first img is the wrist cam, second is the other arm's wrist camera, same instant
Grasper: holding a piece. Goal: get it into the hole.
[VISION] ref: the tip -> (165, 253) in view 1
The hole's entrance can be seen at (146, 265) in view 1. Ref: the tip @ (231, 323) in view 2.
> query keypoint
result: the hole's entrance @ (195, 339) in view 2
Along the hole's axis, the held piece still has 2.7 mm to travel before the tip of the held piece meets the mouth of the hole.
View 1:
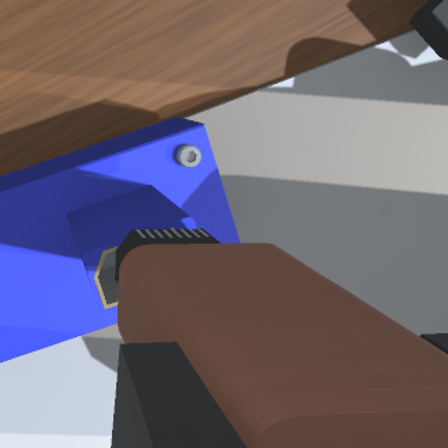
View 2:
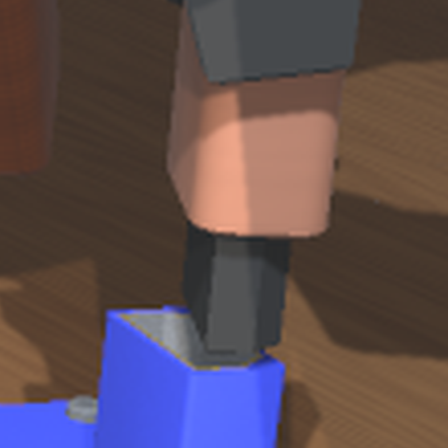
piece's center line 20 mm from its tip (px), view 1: (225, 318)
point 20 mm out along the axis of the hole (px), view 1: (190, 328)
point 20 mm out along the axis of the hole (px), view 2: (216, 156)
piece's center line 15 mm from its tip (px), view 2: (246, 188)
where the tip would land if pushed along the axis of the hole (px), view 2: (228, 348)
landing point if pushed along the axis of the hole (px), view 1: (160, 247)
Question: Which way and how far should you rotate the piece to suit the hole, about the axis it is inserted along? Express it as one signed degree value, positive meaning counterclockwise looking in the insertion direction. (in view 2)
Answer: +19°
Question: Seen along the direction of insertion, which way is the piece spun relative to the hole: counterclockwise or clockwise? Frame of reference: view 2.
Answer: It's spun clockwise.
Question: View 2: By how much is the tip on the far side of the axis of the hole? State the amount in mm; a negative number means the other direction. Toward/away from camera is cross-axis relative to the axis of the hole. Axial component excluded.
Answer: -1.6
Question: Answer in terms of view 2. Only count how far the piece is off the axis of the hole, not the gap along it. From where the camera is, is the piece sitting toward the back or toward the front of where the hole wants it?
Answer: front
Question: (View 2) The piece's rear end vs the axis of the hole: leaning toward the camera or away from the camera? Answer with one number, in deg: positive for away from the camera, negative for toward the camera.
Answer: -3
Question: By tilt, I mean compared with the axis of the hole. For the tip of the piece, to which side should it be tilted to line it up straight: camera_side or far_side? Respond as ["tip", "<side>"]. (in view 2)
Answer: ["tip", "camera_side"]
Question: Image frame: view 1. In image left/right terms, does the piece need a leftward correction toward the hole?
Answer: Yes
